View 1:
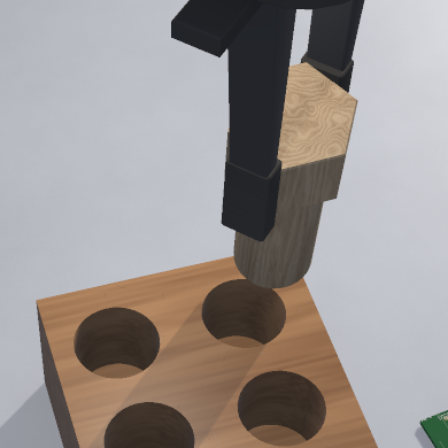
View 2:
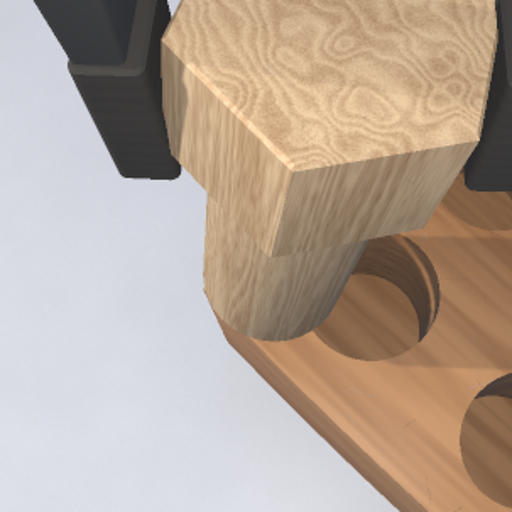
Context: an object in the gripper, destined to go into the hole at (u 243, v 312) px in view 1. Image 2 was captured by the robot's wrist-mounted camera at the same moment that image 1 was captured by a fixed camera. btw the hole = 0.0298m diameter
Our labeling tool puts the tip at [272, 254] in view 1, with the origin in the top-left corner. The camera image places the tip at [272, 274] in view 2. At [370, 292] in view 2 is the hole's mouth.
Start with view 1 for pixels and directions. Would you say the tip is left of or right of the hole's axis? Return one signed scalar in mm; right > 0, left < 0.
7.6
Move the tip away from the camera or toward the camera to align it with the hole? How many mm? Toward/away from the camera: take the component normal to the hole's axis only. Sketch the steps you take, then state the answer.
View 1: tip at [272, 254], hole at [243, 312]
View 2: tip at [272, 274], hole at [370, 292]
Let g be the gap along the axis, d the offset away from view 1's camera, and s the offset to the right in view 1
s ≈ 7.6 mm
In view 1 it looks 21.6 mm out along the axis: 0.59 g + 0.81 d - 0.01 s = 21.6
In view 2 it looks -1.5 mm out along the axis: 0.28 g - 0.56 d + 0.78 s = -1.5
Solving: g = 11.0 mm, d = 18.8 mm
=> toward, 18.8 mm
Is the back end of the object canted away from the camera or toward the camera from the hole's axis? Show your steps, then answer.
If it were straight, the object would be seen about 39° from end-on
It's seen about 30° from end-on
Its back end leans 39 - 30 = 9° toward the camera, so its tip points away from the camera
=> toward
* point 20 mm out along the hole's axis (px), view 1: [247, 278]
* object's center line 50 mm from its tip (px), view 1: [284, 176]
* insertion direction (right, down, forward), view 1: [-0.03, 0.57, 0.82]
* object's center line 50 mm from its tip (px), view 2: [304, 155]
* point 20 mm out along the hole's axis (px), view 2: [377, 263]
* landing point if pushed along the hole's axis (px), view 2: [274, 289]
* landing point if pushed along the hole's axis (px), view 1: [270, 273]
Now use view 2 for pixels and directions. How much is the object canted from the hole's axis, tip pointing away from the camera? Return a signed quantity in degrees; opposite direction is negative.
-4
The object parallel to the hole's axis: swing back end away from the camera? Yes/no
no
